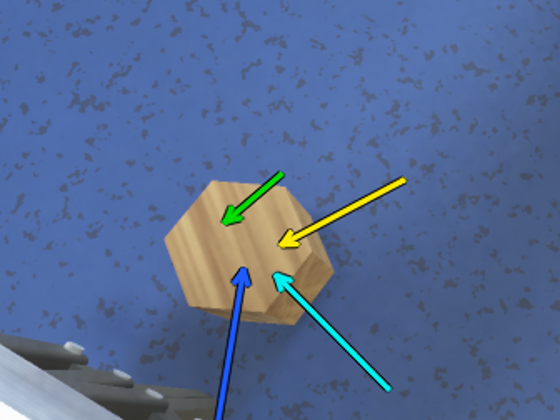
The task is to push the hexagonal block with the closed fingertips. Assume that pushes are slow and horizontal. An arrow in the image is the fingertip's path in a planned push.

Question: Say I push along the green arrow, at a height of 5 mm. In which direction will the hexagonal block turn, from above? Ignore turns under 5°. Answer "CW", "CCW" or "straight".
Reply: CCW
